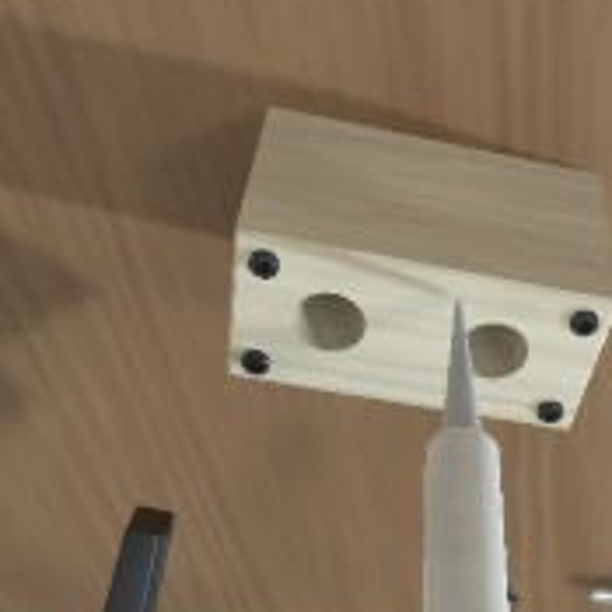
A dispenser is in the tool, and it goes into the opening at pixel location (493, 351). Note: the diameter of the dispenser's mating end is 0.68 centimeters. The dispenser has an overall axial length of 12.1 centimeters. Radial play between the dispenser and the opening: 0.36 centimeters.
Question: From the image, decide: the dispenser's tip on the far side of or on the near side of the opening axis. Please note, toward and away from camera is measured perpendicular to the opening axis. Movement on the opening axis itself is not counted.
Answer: near side
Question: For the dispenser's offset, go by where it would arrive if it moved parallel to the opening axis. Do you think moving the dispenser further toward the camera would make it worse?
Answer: Yes
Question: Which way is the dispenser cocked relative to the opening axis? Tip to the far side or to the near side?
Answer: far side
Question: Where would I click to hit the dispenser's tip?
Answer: (458, 304)
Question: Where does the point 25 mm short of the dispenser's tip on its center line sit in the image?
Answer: (460, 383)
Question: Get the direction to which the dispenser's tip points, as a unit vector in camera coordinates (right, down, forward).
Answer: [-0.02, -0.67, 0.74]
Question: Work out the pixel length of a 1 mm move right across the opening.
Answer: 5.1
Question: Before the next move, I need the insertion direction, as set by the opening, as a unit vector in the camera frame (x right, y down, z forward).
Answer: [0.00, -0.75, 0.66]
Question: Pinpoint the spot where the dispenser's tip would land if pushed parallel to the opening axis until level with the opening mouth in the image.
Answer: (458, 295)
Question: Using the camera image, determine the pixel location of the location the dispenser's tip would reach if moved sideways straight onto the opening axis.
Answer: (493, 360)
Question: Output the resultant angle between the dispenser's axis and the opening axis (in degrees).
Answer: 6
